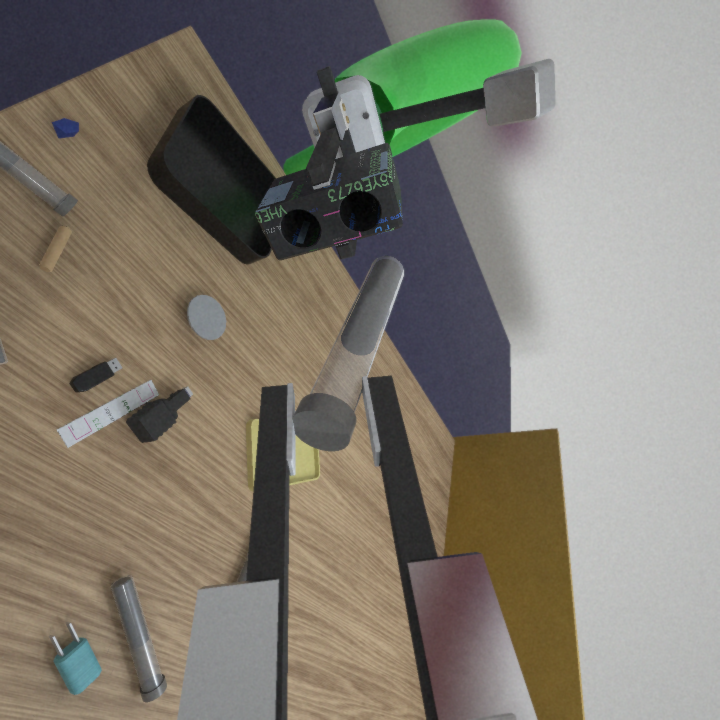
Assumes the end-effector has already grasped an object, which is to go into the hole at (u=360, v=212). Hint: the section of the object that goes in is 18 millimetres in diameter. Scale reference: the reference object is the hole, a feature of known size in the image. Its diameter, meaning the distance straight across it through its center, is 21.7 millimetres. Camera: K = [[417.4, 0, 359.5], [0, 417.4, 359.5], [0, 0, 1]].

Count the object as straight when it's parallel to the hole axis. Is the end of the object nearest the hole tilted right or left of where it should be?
right
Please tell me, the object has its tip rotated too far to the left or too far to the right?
Too far to the right.
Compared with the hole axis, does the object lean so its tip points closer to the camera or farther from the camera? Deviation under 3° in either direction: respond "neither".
neither
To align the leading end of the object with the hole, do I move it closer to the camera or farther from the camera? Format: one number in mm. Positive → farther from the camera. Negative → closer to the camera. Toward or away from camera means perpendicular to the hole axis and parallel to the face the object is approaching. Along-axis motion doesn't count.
-24.0
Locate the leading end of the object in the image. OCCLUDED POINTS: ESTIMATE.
(387, 270)
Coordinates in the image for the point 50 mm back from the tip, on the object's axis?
(364, 326)
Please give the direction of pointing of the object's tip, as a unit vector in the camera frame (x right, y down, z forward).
[0.26, -0.66, 0.71]
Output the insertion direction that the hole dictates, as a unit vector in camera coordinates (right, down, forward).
[0.05, -0.67, 0.74]
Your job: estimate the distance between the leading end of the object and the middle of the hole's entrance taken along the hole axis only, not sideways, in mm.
15.7 mm
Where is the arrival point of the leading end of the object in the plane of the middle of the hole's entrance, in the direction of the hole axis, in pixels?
(387, 255)
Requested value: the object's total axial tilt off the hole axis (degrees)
12°
